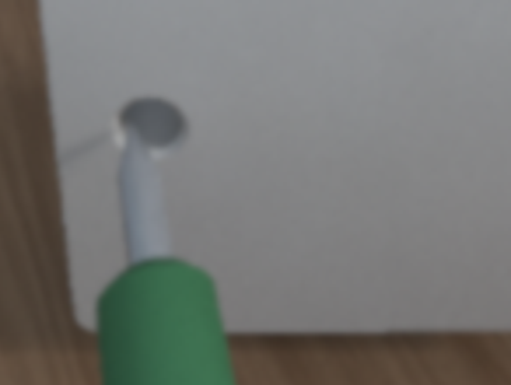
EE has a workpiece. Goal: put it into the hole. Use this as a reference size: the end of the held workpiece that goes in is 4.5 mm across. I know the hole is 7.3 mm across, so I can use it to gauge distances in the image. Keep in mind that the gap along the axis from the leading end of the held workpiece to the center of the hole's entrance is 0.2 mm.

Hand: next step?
Swing the workpiece's tail end 14 degrees left and 9 degrees toward the camera, pivoting on its tip. Shift the workpiece 2 mm right. Then push it straight in.
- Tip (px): [131, 125]
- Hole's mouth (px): [149, 128]
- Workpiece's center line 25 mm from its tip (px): [162, 341]
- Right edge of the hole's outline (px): [181, 132]
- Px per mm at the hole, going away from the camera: 7.0
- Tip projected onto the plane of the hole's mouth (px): [131, 124]
